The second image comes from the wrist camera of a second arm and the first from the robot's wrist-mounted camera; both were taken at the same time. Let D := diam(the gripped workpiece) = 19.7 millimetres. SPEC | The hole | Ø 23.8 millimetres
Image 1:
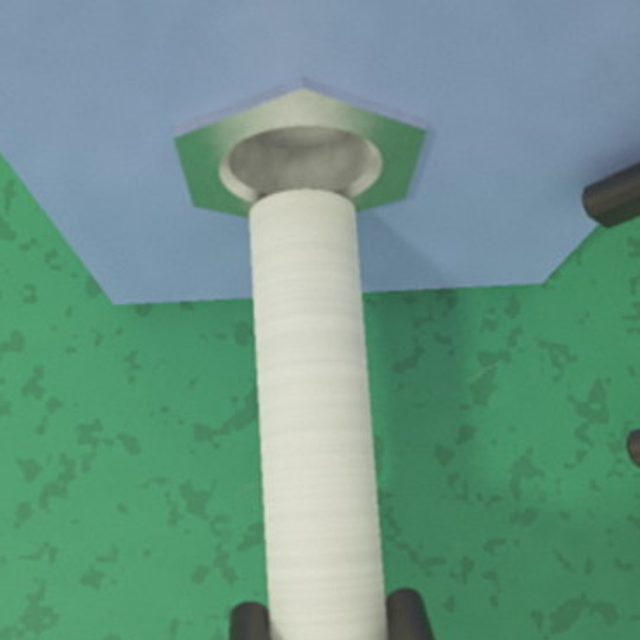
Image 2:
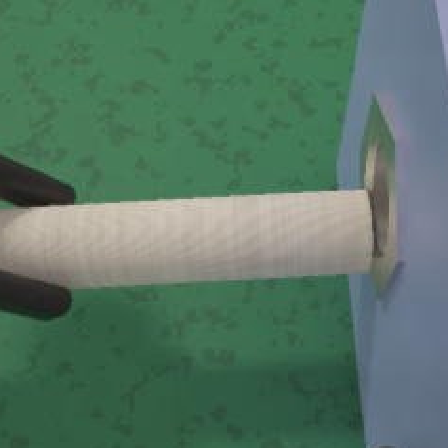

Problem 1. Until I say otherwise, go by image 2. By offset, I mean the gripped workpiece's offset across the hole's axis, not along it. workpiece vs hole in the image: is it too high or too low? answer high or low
low

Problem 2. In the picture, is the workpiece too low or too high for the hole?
It's too low in the picture.

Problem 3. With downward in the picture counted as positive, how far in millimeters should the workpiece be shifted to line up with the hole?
-7 mm

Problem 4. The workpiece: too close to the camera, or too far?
Too far

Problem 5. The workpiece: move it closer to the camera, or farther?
Closer

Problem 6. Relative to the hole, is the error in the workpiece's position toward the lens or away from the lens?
Away from the lens
